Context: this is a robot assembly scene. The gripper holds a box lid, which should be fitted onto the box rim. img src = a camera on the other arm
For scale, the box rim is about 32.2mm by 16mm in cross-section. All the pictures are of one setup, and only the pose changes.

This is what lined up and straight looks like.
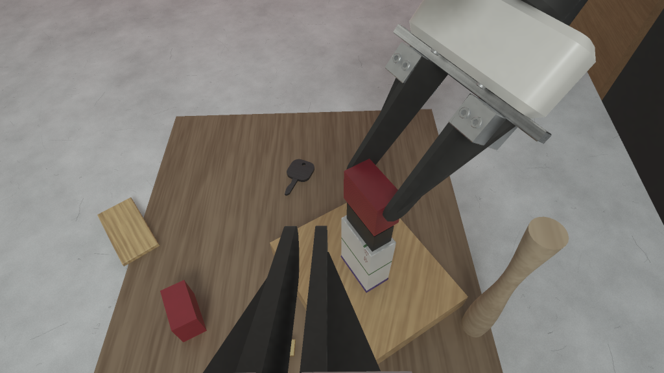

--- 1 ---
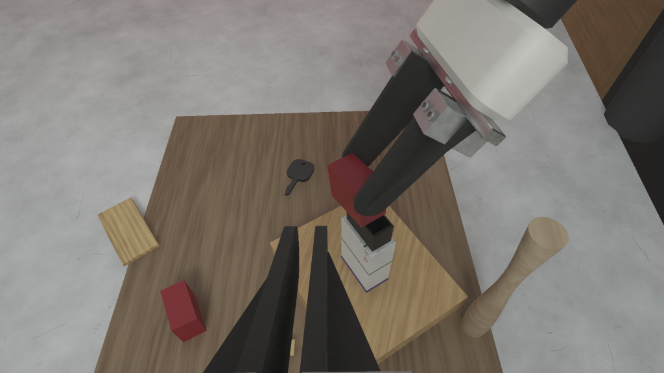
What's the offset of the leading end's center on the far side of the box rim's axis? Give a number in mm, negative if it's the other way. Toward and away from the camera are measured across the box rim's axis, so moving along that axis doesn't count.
3

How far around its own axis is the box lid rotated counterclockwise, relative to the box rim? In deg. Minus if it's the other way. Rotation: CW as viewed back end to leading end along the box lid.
1

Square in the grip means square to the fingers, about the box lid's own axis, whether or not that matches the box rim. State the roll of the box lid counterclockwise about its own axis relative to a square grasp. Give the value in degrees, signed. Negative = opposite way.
24

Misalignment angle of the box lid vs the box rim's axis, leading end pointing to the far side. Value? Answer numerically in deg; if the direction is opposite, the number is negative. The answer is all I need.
-8

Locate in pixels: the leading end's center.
(358, 204)

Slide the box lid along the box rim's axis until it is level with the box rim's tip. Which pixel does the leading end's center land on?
(357, 208)

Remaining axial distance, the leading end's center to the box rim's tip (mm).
5 mm

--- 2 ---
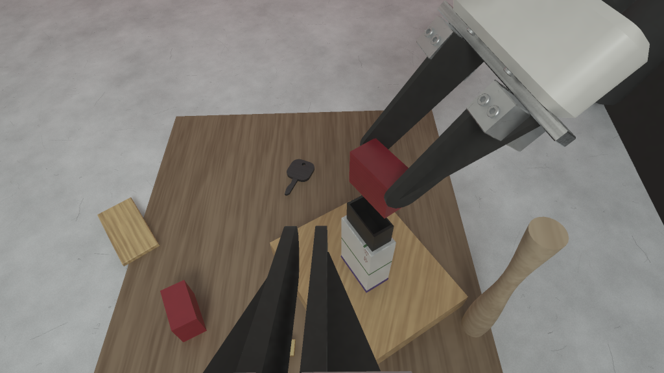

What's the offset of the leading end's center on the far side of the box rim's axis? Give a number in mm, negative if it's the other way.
3

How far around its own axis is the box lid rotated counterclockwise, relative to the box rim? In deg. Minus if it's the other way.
4

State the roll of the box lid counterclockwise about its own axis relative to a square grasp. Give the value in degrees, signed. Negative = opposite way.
19

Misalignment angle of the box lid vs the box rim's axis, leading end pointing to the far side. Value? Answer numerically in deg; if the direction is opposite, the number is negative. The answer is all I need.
0

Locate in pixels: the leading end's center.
(378, 192)

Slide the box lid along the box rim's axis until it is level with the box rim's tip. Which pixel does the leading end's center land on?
(375, 210)

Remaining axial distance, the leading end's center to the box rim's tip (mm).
21 mm

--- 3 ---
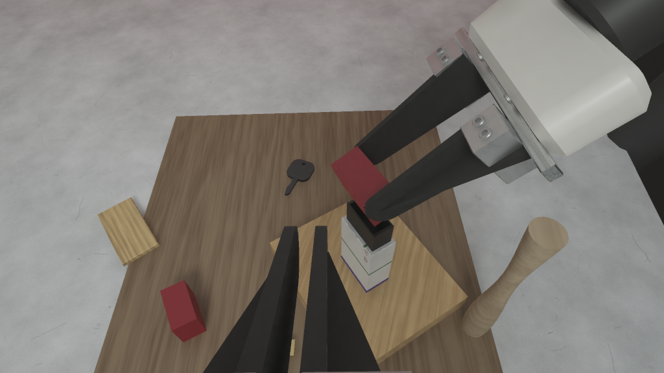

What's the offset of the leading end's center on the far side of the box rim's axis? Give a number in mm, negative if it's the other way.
-2

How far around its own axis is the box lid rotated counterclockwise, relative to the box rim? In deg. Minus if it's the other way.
-1

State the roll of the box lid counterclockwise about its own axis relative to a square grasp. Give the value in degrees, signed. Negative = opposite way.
22

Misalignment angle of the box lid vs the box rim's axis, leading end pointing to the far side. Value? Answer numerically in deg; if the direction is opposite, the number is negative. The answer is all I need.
12

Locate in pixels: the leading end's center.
(371, 197)

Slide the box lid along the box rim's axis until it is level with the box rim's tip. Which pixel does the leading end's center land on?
(369, 216)

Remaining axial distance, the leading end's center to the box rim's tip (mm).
22 mm

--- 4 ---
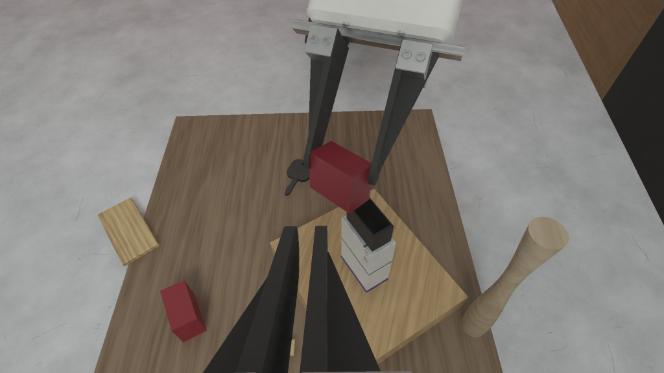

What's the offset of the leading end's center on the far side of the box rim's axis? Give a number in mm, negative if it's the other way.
6

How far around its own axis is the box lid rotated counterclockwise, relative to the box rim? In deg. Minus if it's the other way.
15

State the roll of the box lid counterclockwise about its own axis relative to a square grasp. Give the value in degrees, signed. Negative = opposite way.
-23

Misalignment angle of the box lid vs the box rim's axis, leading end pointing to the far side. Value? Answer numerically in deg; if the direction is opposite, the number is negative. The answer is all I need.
-13

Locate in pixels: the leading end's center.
(338, 193)

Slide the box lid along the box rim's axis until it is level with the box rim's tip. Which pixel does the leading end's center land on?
(339, 204)

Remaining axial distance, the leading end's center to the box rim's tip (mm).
13 mm

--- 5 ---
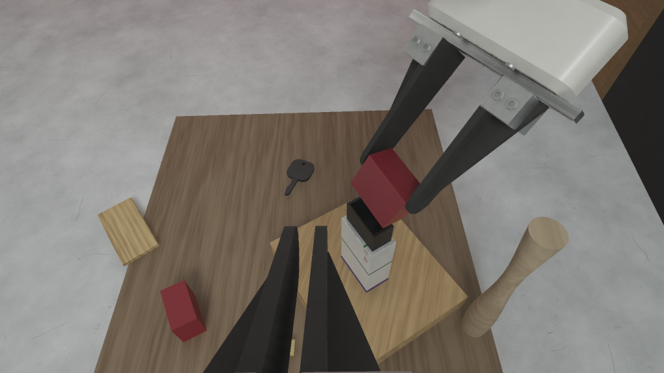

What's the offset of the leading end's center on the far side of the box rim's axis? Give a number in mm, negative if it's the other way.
-1

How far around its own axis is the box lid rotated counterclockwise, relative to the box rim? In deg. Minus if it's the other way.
4

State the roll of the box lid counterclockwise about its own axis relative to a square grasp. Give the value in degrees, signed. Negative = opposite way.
2

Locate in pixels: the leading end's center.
(376, 200)

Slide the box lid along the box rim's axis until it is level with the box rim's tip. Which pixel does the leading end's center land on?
(374, 215)

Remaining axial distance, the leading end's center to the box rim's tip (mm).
17 mm

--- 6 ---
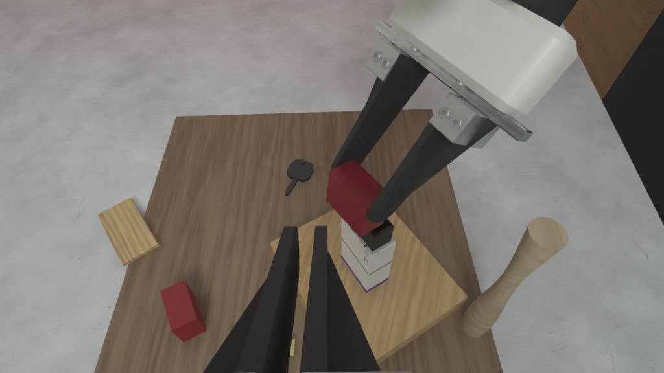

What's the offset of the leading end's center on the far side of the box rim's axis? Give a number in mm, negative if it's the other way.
-4

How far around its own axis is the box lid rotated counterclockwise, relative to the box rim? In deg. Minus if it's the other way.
5

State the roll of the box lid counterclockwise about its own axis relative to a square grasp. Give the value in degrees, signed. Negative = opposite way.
5

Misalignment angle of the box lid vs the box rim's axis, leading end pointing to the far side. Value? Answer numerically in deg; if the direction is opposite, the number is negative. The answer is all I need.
-5

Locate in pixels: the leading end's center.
(353, 212)

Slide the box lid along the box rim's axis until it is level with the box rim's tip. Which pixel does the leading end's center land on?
(353, 218)

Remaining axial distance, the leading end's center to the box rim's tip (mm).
7 mm

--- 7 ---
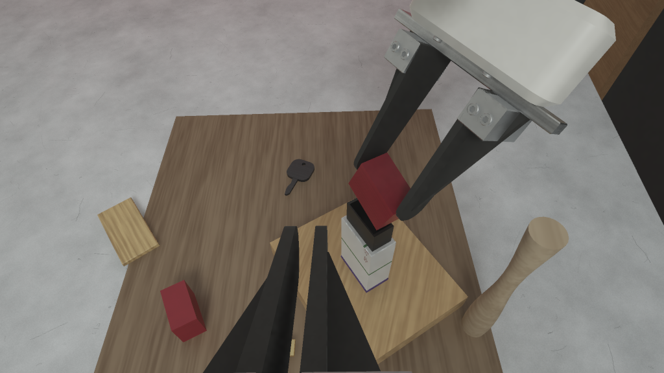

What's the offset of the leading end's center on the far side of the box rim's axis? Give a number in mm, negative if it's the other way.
3

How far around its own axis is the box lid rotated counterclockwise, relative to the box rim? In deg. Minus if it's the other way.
0

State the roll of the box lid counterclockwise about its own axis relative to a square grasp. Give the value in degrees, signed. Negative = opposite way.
1

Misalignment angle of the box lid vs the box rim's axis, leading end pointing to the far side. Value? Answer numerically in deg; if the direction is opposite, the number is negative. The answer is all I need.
11

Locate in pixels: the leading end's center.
(374, 200)

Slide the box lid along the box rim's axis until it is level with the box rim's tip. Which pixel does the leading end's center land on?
(372, 211)

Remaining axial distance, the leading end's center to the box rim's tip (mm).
12 mm
